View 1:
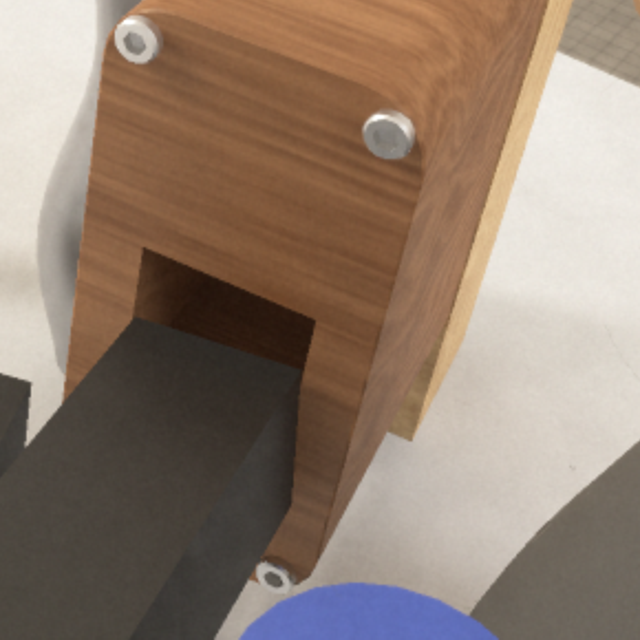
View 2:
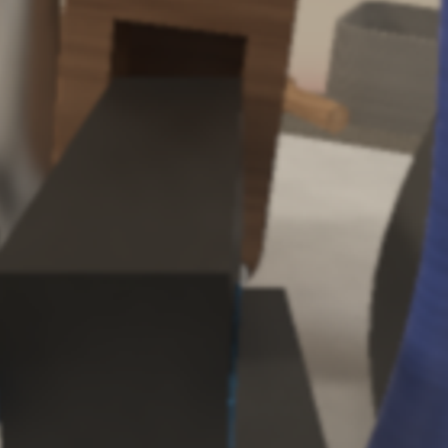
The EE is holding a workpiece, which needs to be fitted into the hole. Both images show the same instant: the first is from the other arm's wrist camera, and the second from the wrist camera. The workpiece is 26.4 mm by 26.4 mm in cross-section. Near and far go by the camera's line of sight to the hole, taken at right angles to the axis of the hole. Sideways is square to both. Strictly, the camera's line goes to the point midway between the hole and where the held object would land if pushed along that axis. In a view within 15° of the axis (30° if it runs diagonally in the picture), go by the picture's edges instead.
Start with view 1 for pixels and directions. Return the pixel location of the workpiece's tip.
[214, 411]
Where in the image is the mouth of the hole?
[214, 353]
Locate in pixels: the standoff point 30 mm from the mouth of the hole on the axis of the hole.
[115, 488]
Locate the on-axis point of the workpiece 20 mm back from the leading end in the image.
[151, 501]
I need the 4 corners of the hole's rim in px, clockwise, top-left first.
[143, 246], [316, 320], [283, 456], [122, 383]
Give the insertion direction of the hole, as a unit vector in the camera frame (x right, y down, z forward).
[0.41, -0.45, 0.79]
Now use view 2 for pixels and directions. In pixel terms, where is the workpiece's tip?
[179, 140]
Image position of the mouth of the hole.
[174, 93]
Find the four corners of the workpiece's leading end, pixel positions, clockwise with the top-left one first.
[112, 76], [243, 76], [244, 200], [118, 201]
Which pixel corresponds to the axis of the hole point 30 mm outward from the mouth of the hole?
[161, 128]
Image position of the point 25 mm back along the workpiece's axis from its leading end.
[170, 174]
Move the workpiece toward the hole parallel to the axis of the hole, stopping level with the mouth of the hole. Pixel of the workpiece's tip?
[180, 137]
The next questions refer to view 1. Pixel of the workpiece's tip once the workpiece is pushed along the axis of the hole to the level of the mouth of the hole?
[219, 404]
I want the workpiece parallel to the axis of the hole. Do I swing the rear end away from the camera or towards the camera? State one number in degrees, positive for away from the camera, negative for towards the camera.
0
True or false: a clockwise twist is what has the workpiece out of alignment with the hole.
False
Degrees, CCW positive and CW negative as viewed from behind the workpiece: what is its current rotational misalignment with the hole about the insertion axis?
7°
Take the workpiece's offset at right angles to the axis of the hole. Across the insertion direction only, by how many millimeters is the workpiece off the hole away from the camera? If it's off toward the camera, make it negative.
+8.1 mm
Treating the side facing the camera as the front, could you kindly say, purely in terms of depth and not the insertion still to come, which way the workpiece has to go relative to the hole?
Toward the front
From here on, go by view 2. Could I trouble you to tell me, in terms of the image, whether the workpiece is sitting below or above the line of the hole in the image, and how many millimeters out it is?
Below, 9.5 mm
